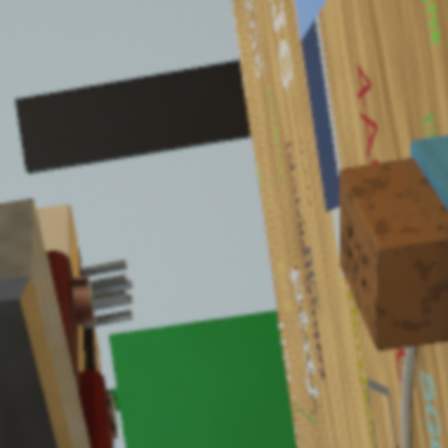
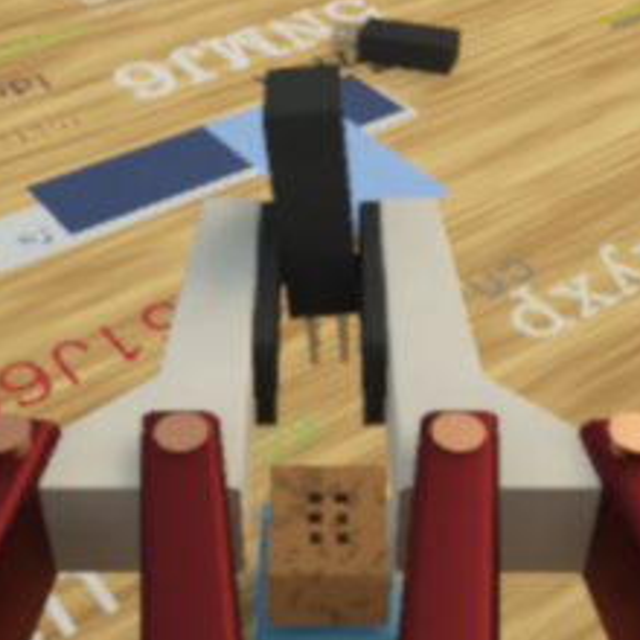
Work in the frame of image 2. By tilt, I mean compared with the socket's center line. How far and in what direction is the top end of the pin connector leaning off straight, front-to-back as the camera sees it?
4° away from the camera
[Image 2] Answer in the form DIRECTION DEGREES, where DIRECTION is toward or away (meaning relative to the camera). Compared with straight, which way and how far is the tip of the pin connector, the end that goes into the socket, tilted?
toward 4
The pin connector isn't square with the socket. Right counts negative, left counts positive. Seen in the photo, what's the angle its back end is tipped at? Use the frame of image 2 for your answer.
5°
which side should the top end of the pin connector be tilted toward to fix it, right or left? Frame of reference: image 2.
right
